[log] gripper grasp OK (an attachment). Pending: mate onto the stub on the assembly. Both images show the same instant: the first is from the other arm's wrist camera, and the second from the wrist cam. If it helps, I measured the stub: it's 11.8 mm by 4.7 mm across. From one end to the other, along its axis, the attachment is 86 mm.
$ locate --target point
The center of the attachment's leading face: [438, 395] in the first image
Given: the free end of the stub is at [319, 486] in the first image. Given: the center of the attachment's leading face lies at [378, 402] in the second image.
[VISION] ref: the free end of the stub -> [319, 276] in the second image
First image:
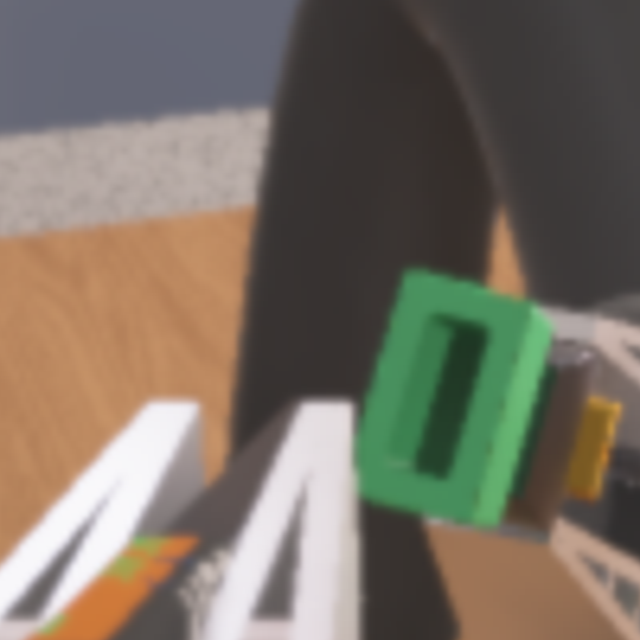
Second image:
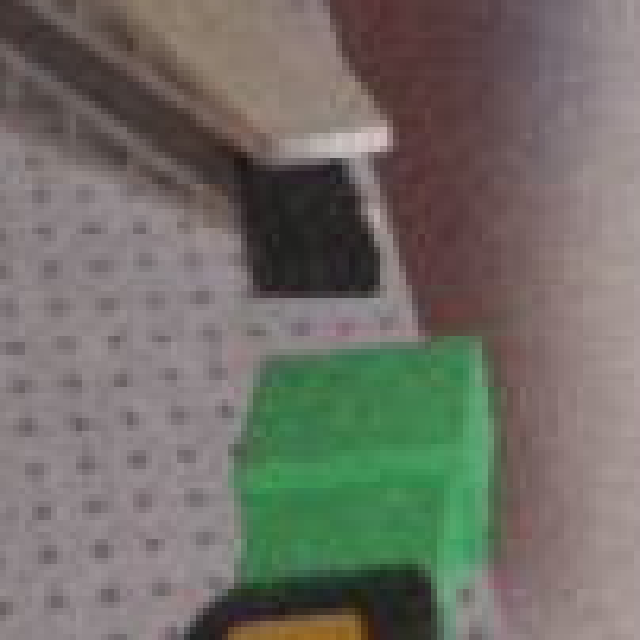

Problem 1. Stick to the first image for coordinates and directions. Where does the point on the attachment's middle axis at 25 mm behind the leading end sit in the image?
[477, 412]
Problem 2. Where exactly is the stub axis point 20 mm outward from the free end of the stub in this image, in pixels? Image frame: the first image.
[371, 422]
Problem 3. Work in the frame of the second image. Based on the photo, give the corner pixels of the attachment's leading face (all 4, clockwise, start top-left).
[260, 356], [478, 332], [494, 446], [280, 471]
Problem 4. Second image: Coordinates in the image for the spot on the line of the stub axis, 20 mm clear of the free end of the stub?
[353, 382]
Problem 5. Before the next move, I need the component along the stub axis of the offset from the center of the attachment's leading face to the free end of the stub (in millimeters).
30
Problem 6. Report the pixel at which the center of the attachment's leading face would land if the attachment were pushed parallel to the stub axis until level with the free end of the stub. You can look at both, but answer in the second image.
[324, 241]
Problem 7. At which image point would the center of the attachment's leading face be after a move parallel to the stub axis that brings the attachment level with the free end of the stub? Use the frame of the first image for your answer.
[373, 484]
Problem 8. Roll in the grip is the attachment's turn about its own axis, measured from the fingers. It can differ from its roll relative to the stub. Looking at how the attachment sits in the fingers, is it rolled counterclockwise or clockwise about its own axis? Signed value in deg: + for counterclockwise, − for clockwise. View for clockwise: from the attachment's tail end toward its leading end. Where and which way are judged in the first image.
4.0
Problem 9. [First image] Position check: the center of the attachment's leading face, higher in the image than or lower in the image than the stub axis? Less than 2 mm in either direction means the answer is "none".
none
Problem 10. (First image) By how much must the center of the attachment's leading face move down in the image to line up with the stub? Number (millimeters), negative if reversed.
0
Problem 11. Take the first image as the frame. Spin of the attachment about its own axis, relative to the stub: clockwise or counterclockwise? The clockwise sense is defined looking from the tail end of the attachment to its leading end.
counterclockwise
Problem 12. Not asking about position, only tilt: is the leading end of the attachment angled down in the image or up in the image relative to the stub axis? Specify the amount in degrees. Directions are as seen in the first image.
15.0° up
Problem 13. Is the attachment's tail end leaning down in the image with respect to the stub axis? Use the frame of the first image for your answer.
yes
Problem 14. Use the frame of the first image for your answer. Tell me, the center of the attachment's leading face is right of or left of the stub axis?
right
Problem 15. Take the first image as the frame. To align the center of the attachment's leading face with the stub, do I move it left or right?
left
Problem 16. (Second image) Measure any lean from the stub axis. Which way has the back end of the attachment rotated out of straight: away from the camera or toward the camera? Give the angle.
Toward the camera, 5.9°
